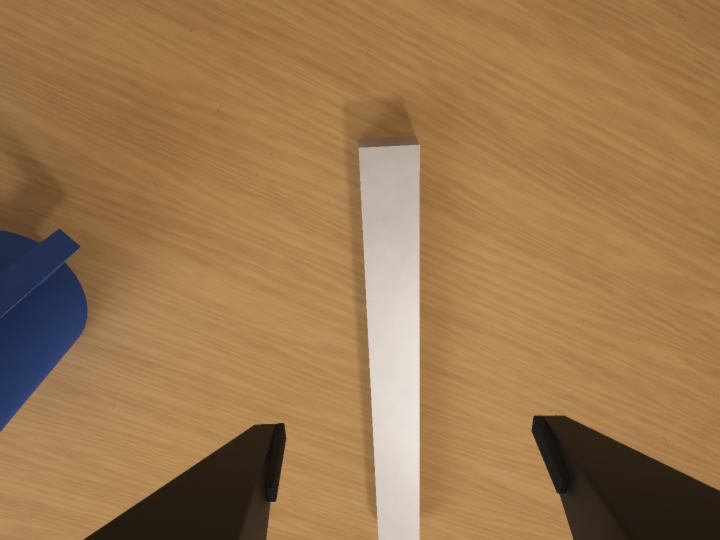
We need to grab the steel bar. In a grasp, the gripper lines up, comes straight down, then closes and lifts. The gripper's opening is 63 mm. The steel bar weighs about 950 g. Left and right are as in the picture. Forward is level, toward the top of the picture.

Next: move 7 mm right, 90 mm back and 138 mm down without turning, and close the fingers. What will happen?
It's held firmly, and lifts cleanly.
